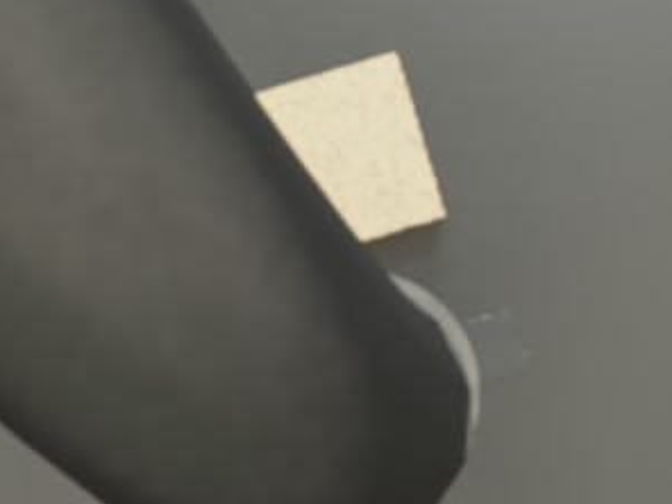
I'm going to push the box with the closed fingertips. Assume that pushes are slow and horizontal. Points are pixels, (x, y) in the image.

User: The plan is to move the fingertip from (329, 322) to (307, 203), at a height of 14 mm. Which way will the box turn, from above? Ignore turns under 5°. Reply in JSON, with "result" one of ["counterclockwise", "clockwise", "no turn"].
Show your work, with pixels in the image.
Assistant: In the image, it goes mostly up.
The center of mass is at (342, 159).
The push's line passes left of the center of mass.
Pushing up, left of the center of mass, turns it clockwise.
Answer: {"result": "clockwise"}
